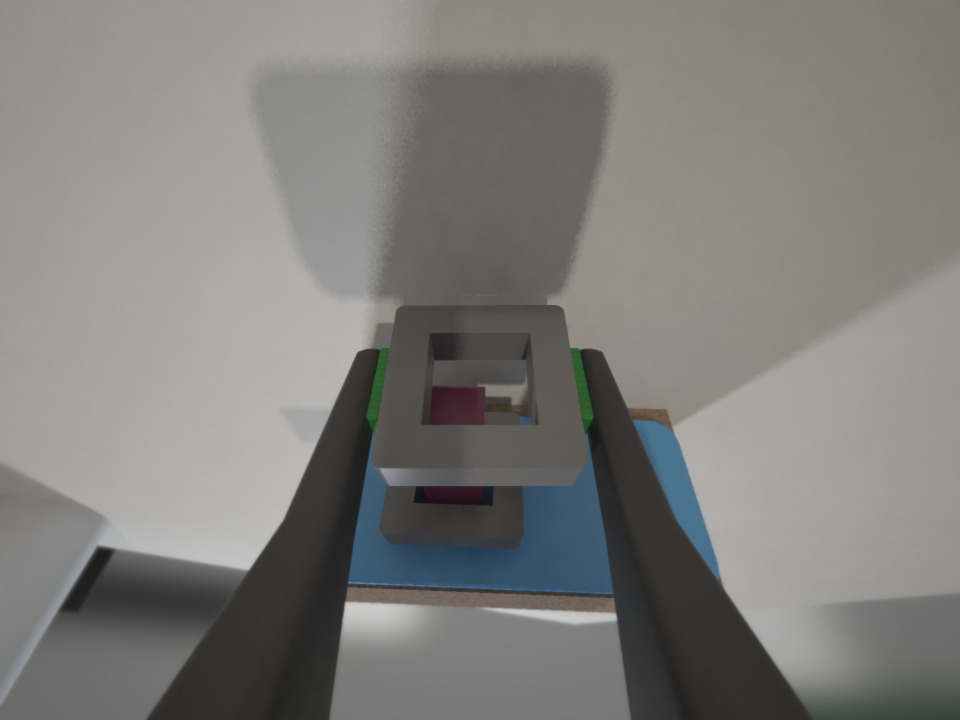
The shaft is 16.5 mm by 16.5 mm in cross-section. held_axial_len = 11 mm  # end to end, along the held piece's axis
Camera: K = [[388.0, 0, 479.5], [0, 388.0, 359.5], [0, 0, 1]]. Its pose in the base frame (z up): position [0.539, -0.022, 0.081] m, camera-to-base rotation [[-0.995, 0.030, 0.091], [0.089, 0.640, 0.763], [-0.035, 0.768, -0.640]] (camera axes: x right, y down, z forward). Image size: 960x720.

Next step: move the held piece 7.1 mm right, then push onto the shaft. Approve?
Not yet. That move goes the wrong way. Swing the held piece's rear end 5° away from the camera, pivoting on its leading end. Twist it 2° clockwise, as seen from its rear end. Move the held piece 7.1 mm left. Then slide it straight on.

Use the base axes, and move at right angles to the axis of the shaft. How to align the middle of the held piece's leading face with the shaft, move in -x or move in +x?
+x

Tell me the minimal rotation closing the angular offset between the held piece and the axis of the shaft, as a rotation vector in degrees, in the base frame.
[5, 0, 0]

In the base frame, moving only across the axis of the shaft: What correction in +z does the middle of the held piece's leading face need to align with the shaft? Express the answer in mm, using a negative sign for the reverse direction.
0.3

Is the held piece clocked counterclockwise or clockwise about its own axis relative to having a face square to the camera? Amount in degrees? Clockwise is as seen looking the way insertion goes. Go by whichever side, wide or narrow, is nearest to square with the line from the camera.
0°

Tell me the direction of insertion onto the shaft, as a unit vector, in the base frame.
[0.09, 1.00, 0.00]
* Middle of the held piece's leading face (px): (480, 400)
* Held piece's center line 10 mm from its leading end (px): (479, 376)
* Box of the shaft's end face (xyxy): [419, 386, 477, 433]
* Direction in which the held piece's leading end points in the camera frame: [0.00, 0.57, 0.82]
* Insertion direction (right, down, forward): [0.00, 0.64, 0.77]
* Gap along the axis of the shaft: 3.8 mm
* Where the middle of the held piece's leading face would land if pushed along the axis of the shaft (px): (480, 409)
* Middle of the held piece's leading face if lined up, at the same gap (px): (448, 400)
